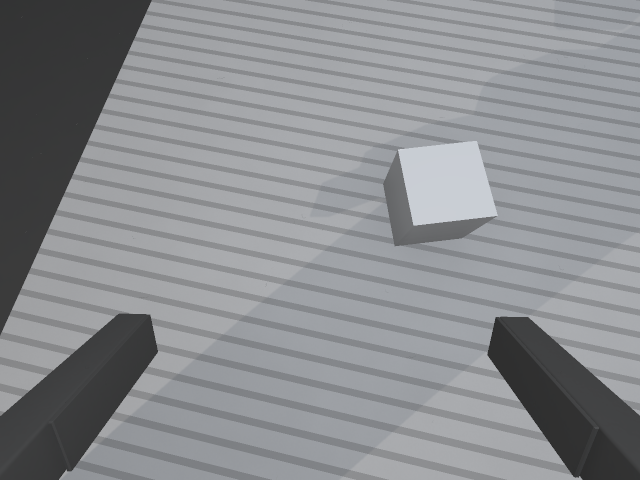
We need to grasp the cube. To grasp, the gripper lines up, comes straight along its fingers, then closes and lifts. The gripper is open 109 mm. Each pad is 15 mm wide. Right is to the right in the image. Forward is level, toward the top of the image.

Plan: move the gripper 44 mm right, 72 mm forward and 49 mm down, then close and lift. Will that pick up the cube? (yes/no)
yes

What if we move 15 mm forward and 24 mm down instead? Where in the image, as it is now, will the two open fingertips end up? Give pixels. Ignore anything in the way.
(189, 293) and (455, 295)

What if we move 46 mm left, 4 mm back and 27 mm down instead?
(73, 341) and (342, 344)

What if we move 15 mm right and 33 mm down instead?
(228, 331) and (485, 333)
